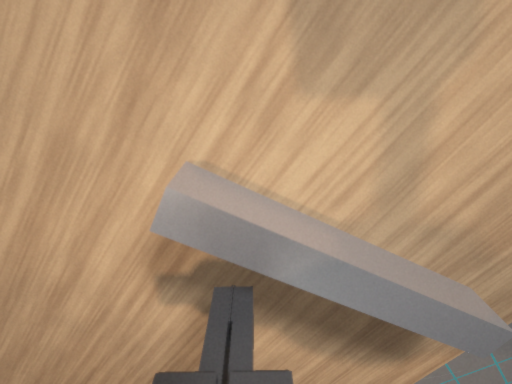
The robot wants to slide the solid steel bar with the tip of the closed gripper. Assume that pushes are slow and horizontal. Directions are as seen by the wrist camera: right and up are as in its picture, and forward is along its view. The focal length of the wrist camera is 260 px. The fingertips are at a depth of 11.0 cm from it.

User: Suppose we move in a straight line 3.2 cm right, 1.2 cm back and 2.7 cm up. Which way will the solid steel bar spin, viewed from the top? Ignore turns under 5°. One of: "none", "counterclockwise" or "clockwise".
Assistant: clockwise

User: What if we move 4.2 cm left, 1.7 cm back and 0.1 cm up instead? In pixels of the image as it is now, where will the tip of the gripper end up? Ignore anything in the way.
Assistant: (114, 318)

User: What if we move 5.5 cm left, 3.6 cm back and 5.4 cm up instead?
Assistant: (30, 163)

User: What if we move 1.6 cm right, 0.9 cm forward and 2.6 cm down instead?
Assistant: (272, 349)
